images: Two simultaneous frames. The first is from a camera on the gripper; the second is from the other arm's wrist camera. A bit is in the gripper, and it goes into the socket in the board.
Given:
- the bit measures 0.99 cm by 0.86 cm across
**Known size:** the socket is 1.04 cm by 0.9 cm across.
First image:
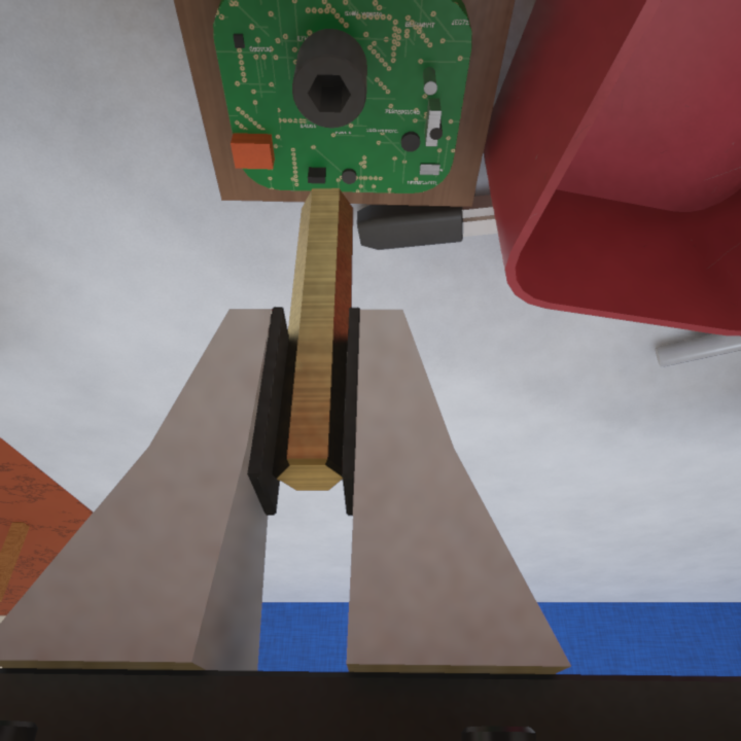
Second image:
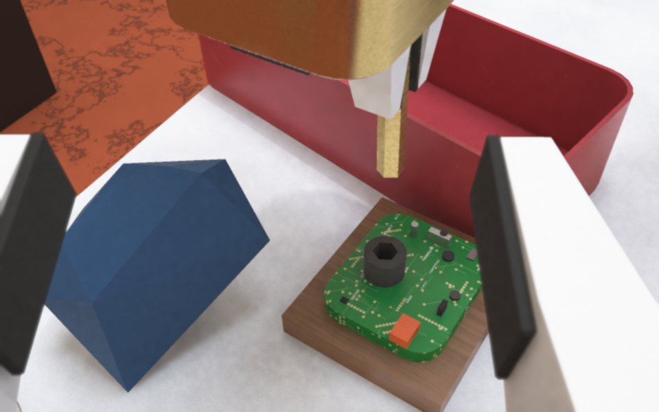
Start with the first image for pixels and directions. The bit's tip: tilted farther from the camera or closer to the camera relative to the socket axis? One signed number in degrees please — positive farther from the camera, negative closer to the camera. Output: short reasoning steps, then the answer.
If it were straight, the bit would be seen about 38° from end-on
It's seen about 36° from end-on
Its tail end leans 38 - 36 = 2° closer to the camera, so its tip points farther from the camera
Answer: 2
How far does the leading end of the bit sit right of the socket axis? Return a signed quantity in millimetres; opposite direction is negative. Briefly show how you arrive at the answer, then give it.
Tip at (327, 206), socket at (329, 94)
Gap along the axis ≈ 42.5 mm
Pushed straight in, it lands at (337, 89)
Its miss has a component of 7.9 px right
Scale that way ≈ 4.28 px/mm
Offset = 7.9 / 4.28 = 1.8 mm
Answer: 1.8
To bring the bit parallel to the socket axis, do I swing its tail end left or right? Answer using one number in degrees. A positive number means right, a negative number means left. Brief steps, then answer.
Tip at (327, 206)
50 mm back along its center line: (312, 434)
If it were straight, that would be at (307, 440)
The difference has a component of 4.9 px right
At about 7.37 px/mm, that's 4.9 / 7.37 = 0.7 mm
Its tail end leans asin(0.7 / 50) = 1° that way, so its tip points left
Answer: -1
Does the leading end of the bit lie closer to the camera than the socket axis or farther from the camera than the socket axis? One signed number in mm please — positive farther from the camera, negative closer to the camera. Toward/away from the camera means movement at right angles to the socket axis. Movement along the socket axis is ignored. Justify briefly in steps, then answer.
The first image: tip at (327, 206), socket at (329, 94)
The second image: tip at (390, 170), socket at (385, 251)
Let g be the gap along the axis, d the offset away from the first image's camera, and s the offset to the right in the first image
s ≈ 1.8 mm
In the first image it looks 19.0 mm out along the axis: 0.47 g + 0.88 d - 0.01 s = 19.0
In the second image it looks 29.1 mm out along the axis: 0.64 g - 0.44 d + 0.63 s = 29.1
Solving: g = 42.8 mm, d = -1.3 mm
Answer: -1.3
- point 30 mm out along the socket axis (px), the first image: (321, 171)
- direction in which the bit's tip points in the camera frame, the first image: [-0.01, -0.80, 0.60]
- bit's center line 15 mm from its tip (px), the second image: (391, 138)
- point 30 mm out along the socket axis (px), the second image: (388, 199)
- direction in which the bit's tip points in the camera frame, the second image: [0.04, 0.72, 0.70]
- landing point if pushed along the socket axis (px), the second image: (385, 247)
